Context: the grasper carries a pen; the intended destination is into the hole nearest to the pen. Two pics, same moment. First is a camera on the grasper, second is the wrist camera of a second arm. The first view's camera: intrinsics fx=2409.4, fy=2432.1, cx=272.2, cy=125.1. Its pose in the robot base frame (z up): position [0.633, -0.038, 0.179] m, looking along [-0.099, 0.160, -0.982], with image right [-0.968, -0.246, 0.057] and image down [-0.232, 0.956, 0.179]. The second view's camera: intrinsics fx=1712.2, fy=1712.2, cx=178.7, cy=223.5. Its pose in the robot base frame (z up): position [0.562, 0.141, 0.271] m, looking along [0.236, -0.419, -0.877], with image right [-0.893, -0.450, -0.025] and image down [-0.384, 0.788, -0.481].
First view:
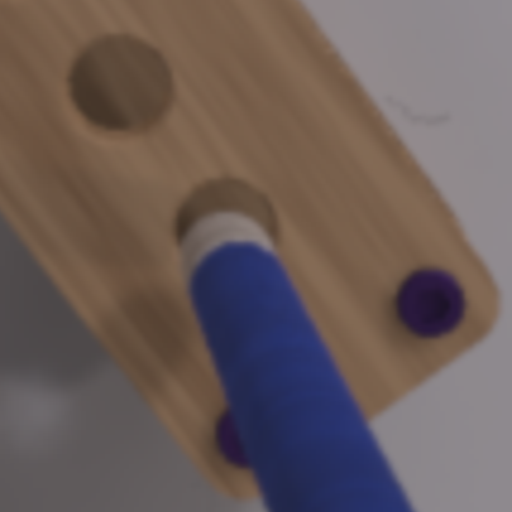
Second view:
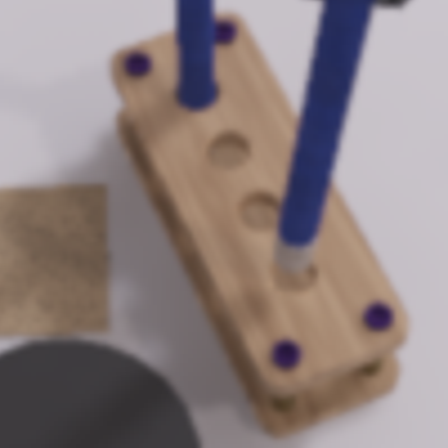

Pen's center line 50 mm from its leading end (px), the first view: (311, 452)
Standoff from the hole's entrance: 7.3 mm
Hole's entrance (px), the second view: (292, 273)
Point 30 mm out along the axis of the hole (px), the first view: (239, 327)
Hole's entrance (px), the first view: (223, 233)
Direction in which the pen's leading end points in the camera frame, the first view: [-0.13, -0.18, 0.98]
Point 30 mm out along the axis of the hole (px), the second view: (298, 194)
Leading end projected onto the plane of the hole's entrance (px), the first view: (221, 236)
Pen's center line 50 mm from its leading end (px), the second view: (323, 115)
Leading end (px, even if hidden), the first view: (224, 256)
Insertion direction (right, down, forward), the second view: [0.02, 0.48, 0.88]
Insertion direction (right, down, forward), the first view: [-0.06, -0.18, 0.98]
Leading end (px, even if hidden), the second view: (292, 256)
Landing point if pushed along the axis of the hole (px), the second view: (290, 274)

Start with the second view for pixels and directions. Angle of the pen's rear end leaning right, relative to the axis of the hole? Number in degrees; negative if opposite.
4
